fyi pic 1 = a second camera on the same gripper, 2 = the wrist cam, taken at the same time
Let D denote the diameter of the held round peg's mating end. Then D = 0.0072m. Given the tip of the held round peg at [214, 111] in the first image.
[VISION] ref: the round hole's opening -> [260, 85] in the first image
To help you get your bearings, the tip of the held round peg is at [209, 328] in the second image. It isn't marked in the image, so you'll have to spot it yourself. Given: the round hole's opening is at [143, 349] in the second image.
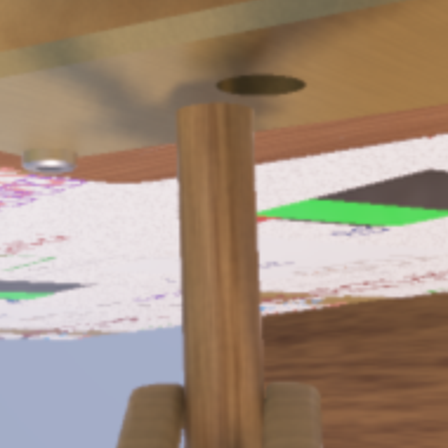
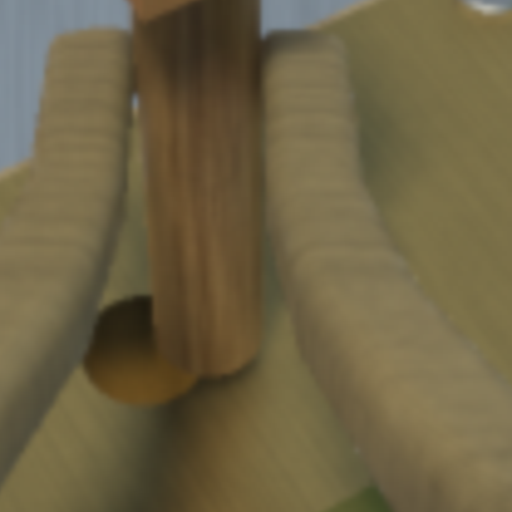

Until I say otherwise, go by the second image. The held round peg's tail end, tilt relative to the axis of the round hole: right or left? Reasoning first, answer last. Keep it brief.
Tip at [209, 328]
30 mm back along its center line: [196, 41]
If it were straight, that would be at [212, 40]
The difference has a component of 16.2 px left
At about 17.86 px/mm, that's 16.2 / 17.86 = 0.9 mm
Its tail end leans asin(0.9 / 30) = 2° that way, so its tip points right
So: left
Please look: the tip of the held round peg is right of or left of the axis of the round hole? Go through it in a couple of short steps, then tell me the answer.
Tip at [209, 328], round hole at [143, 349]
Gap along the axis ≈ 2.4 mm
Pushed straight in, it lands at [208, 347]
Its miss has a component of 65.5 px right
Scale that way ≈ 15.15 px/mm
Offset = 65.5 / 15.15 = 4.3 mm
So: right
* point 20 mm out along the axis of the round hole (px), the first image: [262, 302]
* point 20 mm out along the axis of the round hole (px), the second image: [138, 172]
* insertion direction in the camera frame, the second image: [-0.02, 0.68, 0.73]
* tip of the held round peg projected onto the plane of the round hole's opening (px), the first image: [214, 86]
